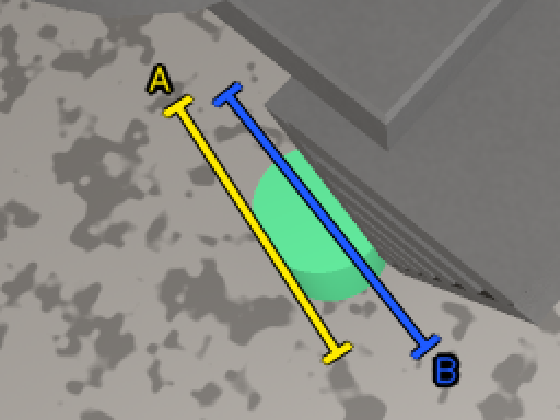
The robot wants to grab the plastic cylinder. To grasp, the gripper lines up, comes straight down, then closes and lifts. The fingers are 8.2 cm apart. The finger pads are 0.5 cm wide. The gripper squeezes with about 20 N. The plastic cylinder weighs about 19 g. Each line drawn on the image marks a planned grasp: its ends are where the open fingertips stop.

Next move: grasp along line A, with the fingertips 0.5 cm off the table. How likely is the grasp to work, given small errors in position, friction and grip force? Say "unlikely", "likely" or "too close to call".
unlikely
